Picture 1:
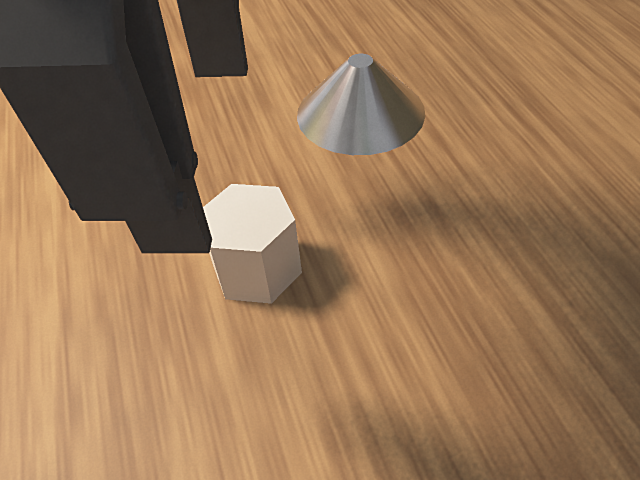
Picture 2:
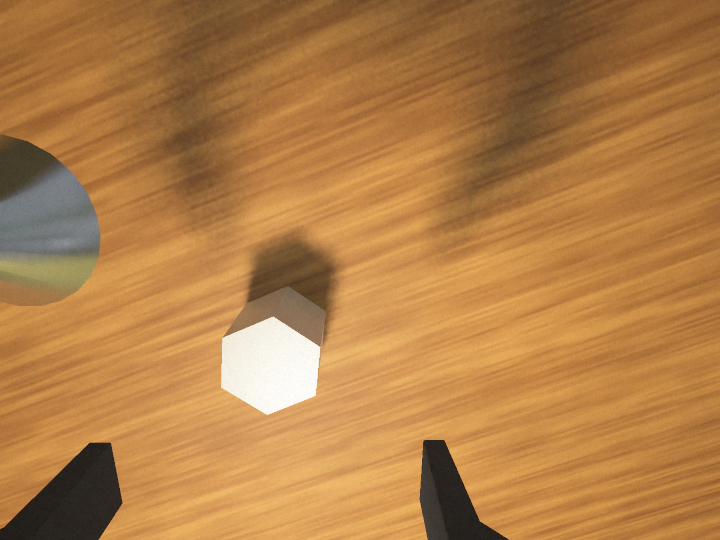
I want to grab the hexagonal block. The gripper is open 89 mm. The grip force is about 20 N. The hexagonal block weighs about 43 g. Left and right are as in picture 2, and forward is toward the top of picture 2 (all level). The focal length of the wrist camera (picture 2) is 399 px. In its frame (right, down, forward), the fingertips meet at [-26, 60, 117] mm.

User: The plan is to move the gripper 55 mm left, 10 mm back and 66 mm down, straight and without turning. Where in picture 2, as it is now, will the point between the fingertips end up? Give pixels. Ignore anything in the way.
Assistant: [178, 382]

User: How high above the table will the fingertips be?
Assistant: 19 mm

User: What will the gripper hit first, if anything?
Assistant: The hexagonal block
